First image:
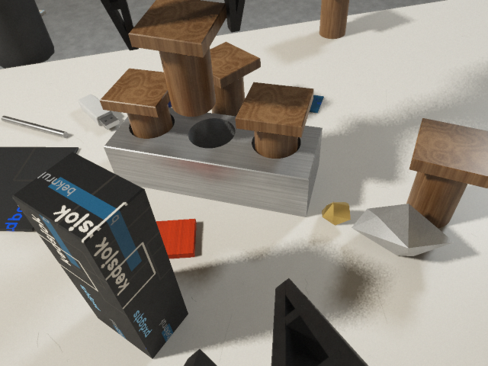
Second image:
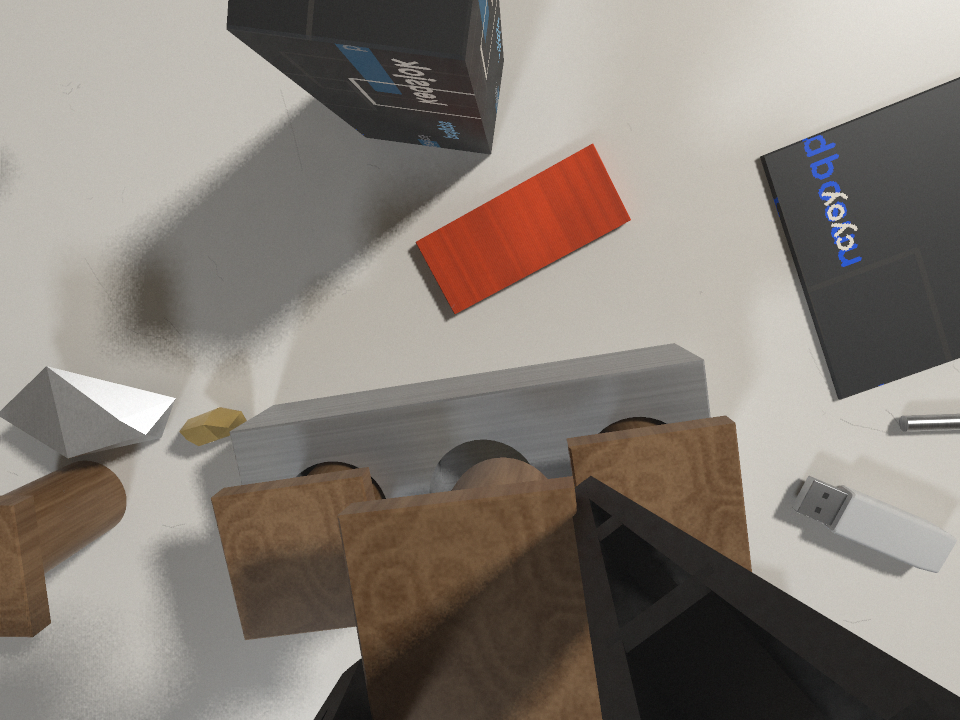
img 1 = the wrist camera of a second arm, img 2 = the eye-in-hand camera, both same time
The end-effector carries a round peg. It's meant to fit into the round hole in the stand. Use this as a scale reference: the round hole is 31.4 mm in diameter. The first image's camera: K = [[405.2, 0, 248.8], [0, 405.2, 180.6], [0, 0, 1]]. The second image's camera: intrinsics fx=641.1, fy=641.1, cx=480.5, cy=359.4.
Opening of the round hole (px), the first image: (211, 132)
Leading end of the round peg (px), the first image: (193, 101)
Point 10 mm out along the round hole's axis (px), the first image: (209, 120)
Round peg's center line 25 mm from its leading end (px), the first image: (187, 67)
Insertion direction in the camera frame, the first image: [0.05, 0.70, 0.72]
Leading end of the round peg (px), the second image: (503, 512)
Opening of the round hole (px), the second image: (484, 492)
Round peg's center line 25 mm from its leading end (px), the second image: (492, 550)
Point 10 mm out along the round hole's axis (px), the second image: (482, 505)
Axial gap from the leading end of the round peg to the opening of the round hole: 26.7 mm
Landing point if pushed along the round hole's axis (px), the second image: (506, 476)
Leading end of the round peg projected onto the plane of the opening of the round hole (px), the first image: (199, 134)
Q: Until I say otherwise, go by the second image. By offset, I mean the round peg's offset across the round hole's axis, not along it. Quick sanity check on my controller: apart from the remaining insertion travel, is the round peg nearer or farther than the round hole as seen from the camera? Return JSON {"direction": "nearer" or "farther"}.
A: {"direction": "nearer"}
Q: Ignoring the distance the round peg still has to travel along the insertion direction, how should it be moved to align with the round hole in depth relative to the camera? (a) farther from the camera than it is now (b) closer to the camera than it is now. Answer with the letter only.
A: a
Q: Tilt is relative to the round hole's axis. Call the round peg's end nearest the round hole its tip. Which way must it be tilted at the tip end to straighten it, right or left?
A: left
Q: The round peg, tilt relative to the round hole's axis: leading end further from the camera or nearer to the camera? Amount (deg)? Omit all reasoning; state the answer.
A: Further, 5°
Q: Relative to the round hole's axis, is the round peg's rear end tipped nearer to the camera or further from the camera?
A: Nearer
